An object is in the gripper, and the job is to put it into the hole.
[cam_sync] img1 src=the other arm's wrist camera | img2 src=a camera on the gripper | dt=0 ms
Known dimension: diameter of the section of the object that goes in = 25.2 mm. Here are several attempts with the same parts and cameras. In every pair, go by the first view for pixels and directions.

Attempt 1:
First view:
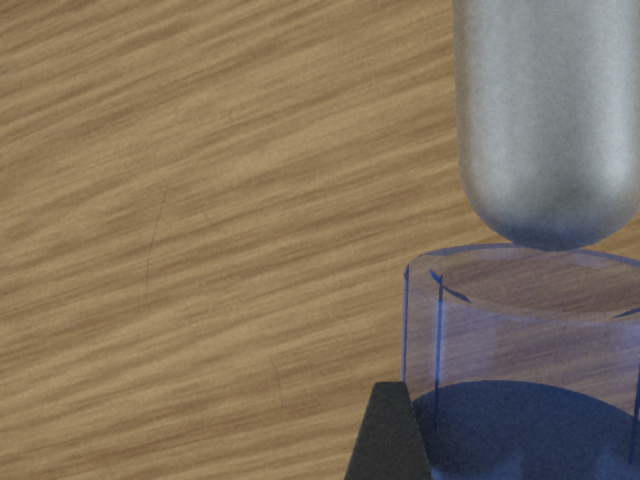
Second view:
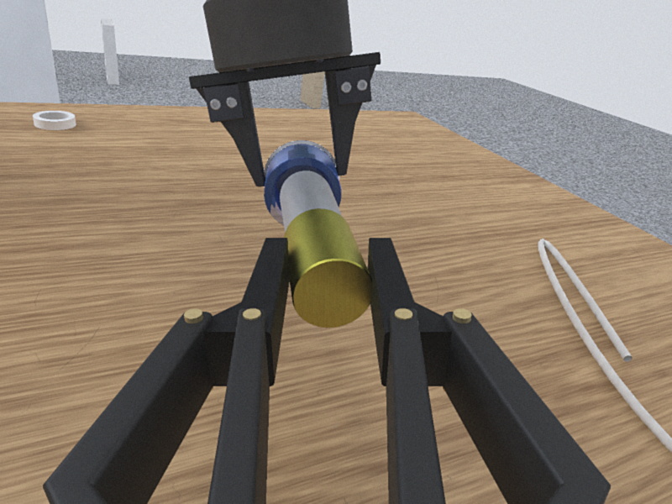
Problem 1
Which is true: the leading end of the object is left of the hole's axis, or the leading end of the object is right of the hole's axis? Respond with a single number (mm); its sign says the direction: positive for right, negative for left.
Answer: +1
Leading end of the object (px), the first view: (554, 247)

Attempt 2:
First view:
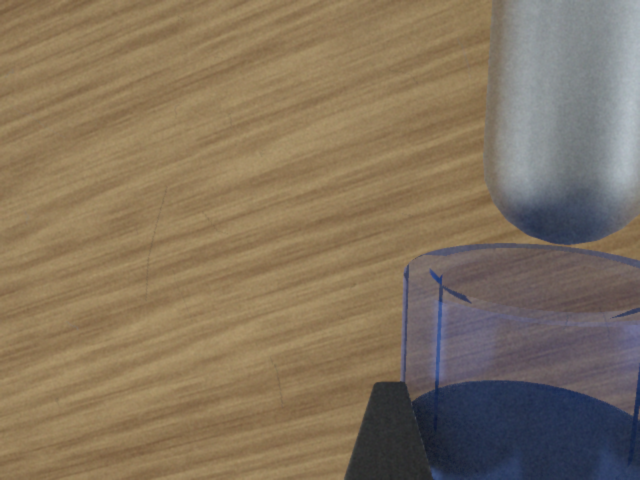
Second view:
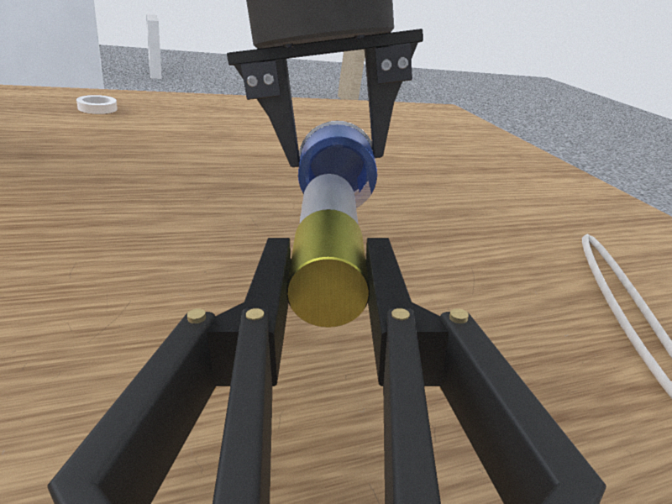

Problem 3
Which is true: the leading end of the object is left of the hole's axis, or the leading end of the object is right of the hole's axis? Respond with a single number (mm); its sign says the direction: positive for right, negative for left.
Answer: +2
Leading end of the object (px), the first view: (561, 240)

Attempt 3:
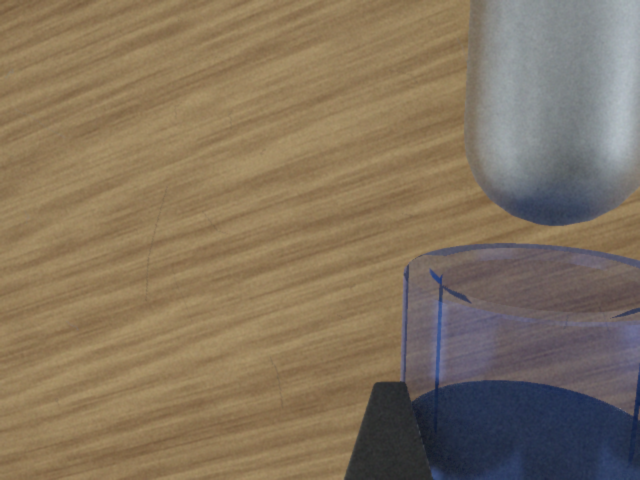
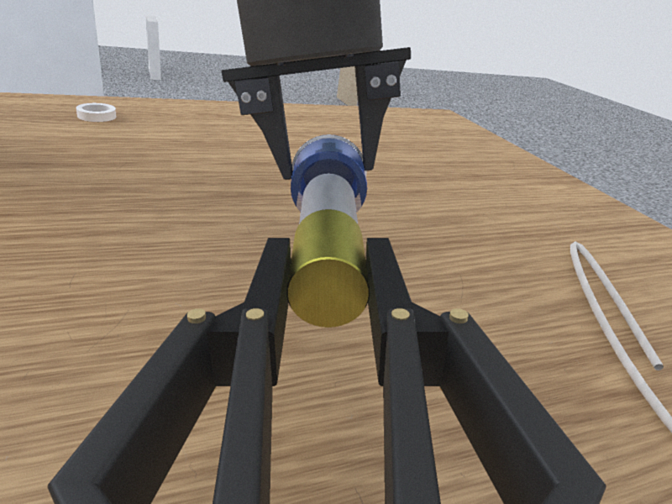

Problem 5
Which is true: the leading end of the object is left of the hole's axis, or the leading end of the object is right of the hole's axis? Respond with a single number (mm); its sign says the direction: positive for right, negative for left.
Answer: +1
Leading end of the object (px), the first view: (550, 222)
